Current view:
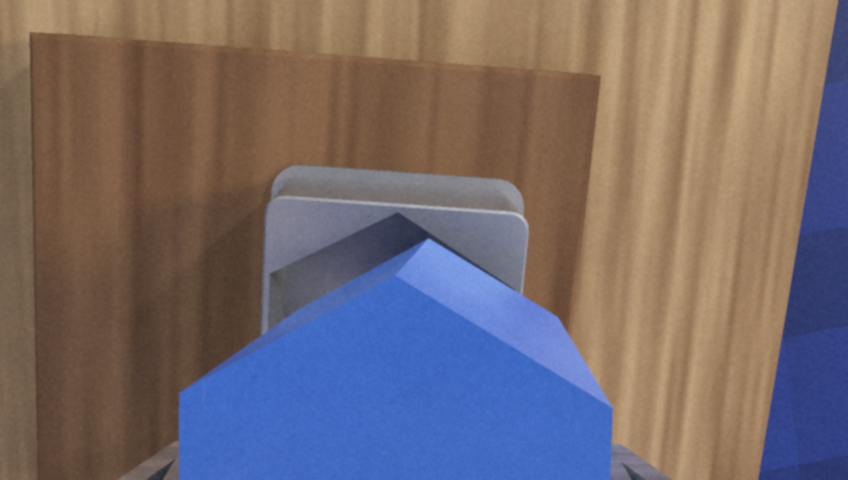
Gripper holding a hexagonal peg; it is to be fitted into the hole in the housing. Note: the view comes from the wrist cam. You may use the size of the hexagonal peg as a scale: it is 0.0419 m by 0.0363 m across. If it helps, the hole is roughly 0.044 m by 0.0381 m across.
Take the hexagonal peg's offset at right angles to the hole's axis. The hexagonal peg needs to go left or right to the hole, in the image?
Left

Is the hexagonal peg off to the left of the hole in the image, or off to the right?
It's off to the right.

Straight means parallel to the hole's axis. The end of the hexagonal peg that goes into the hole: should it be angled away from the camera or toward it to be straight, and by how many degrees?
Toward the camera, 8°

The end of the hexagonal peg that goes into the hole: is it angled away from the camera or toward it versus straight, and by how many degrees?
Away from the camera, 8°

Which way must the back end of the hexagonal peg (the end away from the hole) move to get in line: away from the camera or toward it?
Away from the camera

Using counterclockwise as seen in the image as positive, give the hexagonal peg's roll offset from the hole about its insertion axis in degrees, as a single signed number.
3

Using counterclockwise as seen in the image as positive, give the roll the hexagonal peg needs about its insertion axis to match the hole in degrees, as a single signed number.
-3

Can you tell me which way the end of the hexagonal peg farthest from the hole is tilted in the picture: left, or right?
Left

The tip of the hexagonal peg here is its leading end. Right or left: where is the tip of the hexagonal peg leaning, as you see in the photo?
right

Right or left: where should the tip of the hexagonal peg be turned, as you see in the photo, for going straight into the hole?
left
